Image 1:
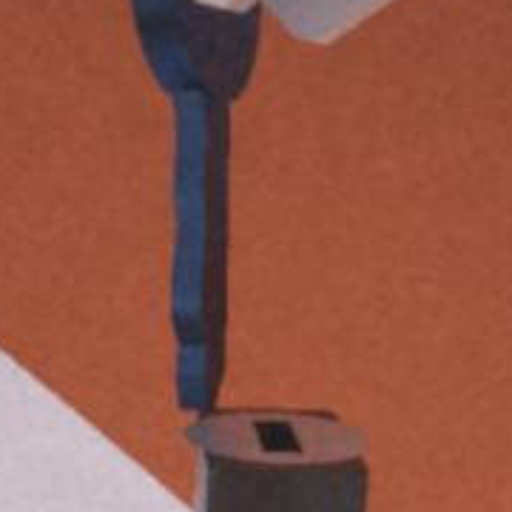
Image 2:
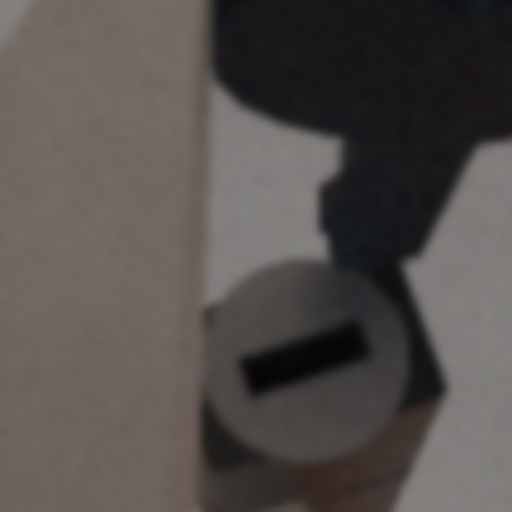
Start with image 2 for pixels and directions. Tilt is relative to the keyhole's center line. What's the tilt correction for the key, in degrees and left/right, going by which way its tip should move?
4° right
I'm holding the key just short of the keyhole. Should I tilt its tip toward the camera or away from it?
Away from the camera.
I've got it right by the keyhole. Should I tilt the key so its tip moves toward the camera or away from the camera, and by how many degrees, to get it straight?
Tip away from the camera, 2°
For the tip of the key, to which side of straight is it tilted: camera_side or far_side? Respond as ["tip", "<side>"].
["tip", "camera_side"]
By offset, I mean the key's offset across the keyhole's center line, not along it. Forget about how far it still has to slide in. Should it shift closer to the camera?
Yes
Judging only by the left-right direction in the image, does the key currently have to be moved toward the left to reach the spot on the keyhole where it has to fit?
Yes
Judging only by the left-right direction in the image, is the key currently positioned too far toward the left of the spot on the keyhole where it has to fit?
No
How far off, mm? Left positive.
-2.2 mm
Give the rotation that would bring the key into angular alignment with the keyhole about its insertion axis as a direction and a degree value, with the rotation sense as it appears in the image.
anticlockwise 19 deg
